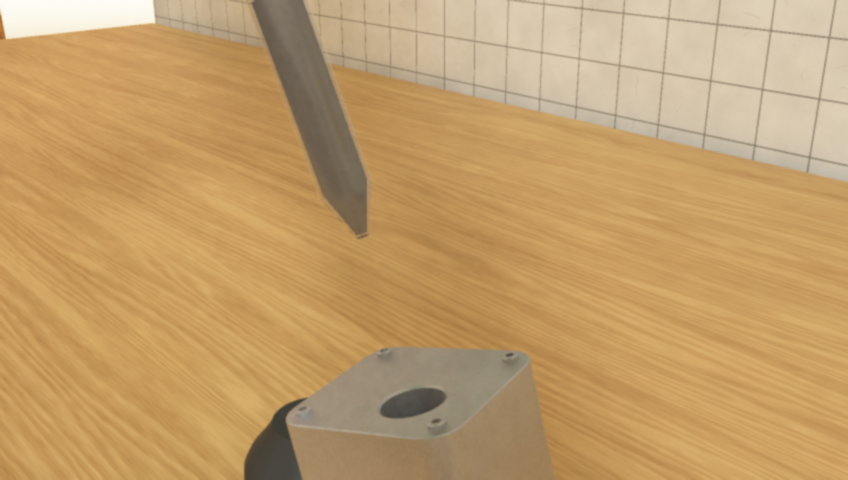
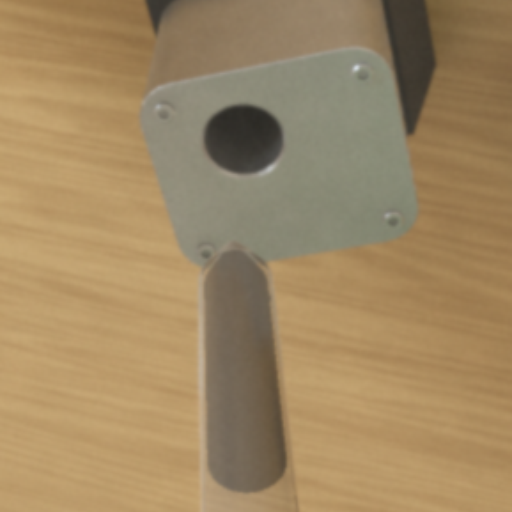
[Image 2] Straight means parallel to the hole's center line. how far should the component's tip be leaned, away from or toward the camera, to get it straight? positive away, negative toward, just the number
-5°

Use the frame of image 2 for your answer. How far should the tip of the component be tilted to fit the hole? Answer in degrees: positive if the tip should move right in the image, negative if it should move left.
+4°

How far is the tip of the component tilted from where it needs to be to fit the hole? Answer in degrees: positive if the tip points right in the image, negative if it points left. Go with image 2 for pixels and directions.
-4°

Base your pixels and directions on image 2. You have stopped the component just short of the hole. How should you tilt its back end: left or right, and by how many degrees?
Left, 4°

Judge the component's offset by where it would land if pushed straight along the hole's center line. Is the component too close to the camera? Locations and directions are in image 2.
Yes.
